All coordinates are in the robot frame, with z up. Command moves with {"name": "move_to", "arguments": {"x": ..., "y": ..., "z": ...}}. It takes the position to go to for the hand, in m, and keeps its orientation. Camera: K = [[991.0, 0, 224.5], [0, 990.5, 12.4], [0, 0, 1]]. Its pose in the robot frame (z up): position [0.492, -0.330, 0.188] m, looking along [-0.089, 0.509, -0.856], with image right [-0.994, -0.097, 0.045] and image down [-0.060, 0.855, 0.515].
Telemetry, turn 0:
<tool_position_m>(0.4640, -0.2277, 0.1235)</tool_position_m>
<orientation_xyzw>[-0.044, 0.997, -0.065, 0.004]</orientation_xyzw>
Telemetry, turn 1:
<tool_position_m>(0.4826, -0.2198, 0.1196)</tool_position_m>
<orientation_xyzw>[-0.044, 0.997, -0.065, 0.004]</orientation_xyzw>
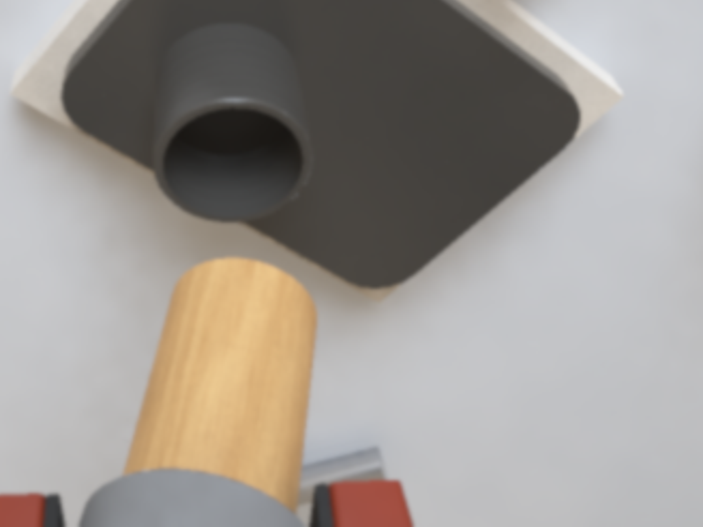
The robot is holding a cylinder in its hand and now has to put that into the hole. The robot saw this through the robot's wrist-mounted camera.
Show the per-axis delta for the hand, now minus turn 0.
(0.0186, 0.0079, -0.0039)
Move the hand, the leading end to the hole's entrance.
{"name": "move_to", "arguments": {"x": 0.4816, "y": -0.2129, "z": 0.0800}}
